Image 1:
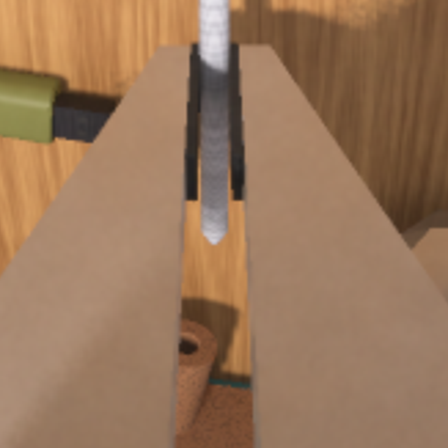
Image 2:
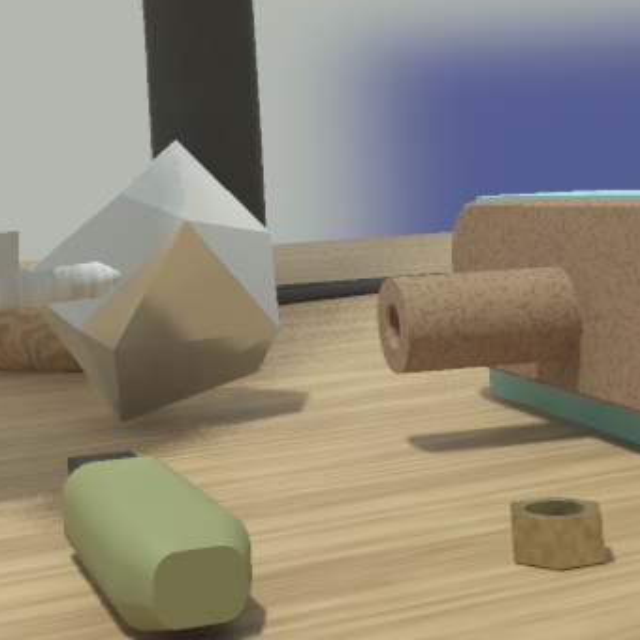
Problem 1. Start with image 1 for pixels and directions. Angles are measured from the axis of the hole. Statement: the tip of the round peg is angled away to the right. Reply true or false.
true
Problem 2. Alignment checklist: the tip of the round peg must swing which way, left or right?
left
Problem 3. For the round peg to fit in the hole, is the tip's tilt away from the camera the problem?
No
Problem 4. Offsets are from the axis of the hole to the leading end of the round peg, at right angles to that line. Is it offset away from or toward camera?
Toward
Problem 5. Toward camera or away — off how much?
10.1 mm toward the camera.
